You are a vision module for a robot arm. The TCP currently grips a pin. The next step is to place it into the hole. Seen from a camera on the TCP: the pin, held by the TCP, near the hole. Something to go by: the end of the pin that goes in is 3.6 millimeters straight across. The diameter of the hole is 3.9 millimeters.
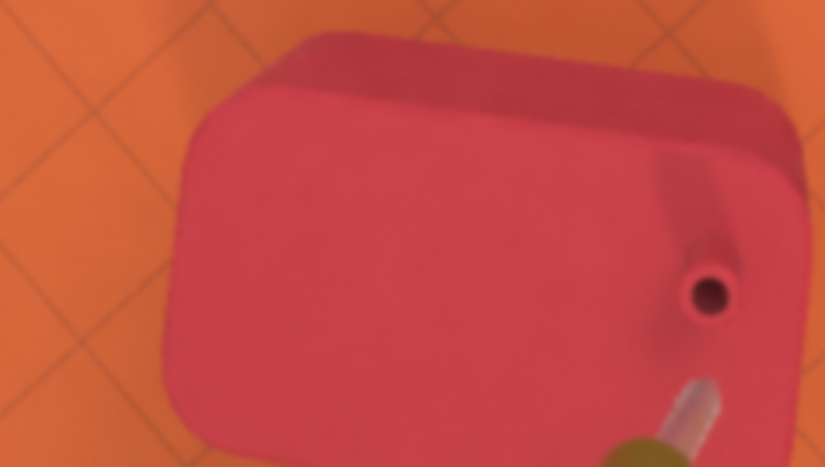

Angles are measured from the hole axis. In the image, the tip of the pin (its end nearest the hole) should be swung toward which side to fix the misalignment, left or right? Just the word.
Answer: left
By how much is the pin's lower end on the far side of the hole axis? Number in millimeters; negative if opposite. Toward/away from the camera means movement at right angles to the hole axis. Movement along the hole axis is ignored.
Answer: 4
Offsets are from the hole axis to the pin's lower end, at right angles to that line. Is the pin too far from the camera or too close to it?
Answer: Too far from the camera, by 4 mm.
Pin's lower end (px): [712, 380]
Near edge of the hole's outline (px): [711, 276]
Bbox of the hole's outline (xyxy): [690, 276, 729, 316]
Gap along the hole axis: 11 mm
